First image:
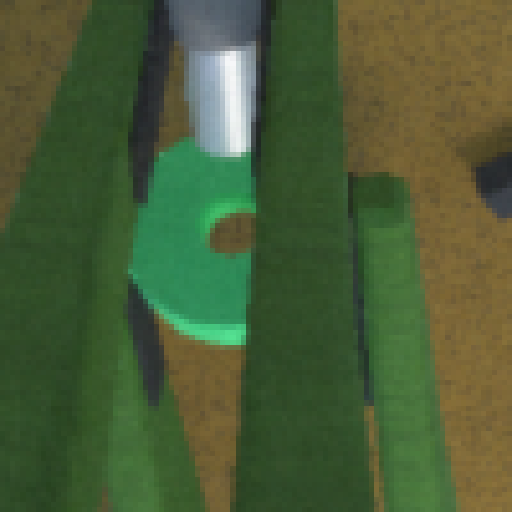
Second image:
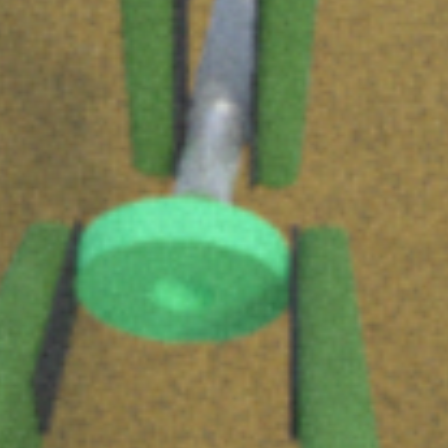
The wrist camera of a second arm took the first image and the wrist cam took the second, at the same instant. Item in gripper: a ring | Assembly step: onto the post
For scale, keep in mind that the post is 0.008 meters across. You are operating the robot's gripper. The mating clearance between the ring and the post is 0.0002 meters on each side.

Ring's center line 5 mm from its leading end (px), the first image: (239, 239)
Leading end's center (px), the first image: (232, 222)
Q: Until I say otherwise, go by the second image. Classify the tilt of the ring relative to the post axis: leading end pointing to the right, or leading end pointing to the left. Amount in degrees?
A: 8° left
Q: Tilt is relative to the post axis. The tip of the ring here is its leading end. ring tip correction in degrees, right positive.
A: 8
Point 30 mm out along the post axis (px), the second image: (161, 378)
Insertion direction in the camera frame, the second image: [0.11, -0.63, 0.77]
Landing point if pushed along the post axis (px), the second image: (199, 189)
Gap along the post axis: 13 mm
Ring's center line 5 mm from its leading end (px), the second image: (182, 288)
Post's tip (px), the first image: (226, 129)
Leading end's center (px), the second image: (184, 255)
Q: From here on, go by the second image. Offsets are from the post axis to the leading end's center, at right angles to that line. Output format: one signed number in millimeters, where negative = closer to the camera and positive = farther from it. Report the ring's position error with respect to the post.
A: -4
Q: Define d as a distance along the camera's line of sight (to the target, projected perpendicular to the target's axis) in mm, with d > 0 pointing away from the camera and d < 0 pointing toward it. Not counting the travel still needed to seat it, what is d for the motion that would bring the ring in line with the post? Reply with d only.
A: 4
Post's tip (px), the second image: (198, 210)
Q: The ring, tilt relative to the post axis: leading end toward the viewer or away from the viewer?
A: Toward
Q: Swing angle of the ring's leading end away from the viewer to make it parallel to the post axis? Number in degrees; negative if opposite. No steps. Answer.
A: 12
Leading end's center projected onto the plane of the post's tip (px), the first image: (226, 156)
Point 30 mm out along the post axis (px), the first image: (240, 279)
